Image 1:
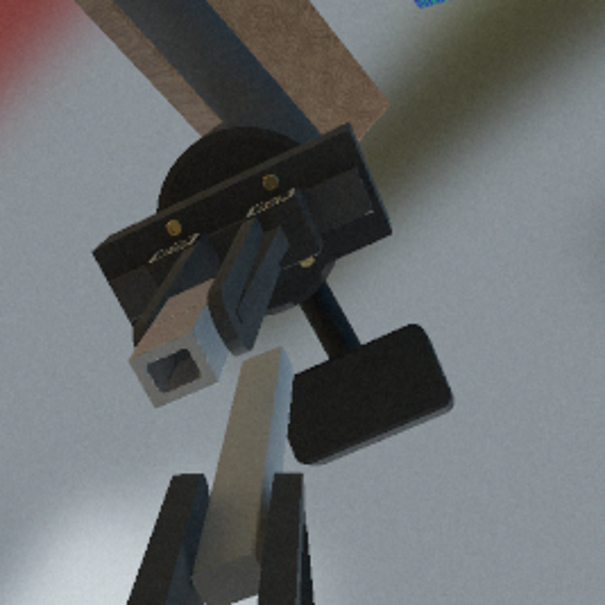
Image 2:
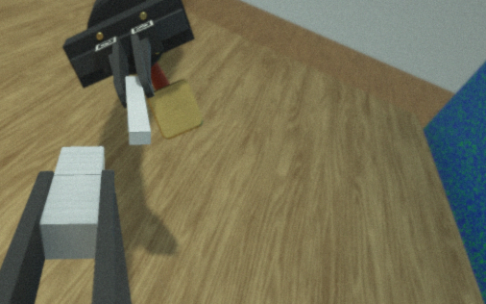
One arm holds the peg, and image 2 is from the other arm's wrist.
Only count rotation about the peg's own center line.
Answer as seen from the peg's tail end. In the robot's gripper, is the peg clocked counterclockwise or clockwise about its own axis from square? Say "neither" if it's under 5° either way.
Counterclockwise

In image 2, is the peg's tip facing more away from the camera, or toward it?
Toward
